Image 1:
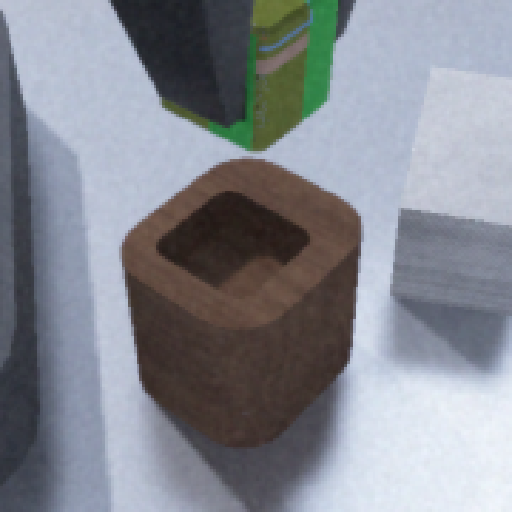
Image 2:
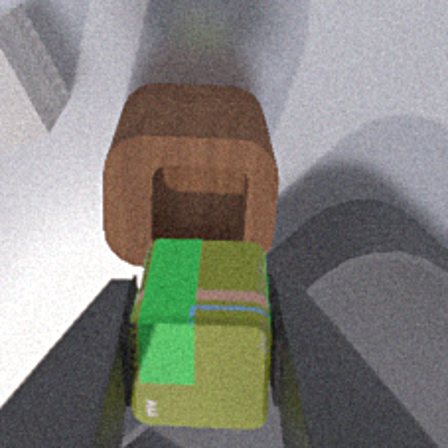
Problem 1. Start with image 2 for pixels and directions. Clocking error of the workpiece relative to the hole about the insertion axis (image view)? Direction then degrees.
CCW 3 deg

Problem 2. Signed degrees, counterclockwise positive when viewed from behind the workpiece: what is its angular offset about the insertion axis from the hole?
+3

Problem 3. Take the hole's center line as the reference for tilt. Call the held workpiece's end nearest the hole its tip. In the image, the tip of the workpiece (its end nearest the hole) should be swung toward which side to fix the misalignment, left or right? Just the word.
left

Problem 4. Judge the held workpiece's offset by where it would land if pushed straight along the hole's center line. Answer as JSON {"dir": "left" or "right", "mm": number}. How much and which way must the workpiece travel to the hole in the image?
{"dir": "left", "mm": 2}

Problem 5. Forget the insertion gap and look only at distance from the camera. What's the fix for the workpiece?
Move it away from the camera.
